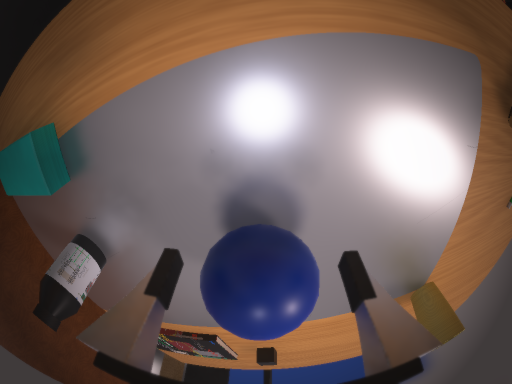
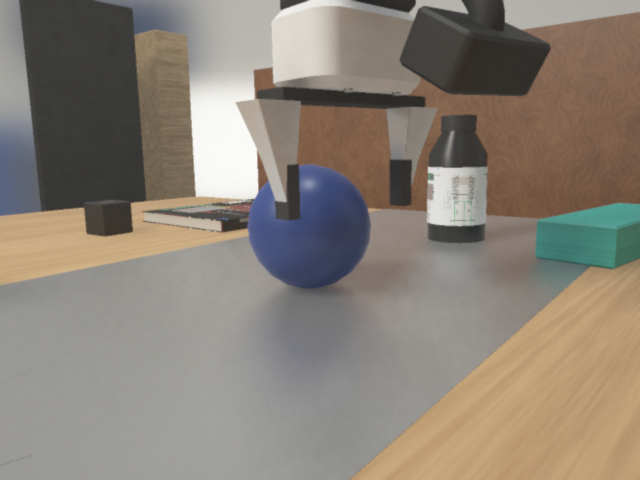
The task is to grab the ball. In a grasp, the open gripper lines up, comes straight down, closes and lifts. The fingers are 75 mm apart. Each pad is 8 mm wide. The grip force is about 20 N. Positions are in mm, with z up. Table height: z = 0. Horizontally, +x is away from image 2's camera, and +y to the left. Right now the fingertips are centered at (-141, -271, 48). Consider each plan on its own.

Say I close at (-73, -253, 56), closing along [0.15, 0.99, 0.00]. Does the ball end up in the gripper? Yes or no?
No

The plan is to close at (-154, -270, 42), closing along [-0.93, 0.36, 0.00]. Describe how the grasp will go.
A finger hits the ball on the way in.

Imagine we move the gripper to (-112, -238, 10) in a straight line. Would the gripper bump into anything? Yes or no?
Yes

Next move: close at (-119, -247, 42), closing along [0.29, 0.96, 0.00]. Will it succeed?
Yes

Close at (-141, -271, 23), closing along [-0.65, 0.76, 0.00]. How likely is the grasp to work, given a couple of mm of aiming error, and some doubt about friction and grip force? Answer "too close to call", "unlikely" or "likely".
unlikely

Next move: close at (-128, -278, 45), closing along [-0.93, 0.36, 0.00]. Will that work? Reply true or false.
false

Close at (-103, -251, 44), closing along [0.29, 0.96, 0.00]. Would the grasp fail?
No
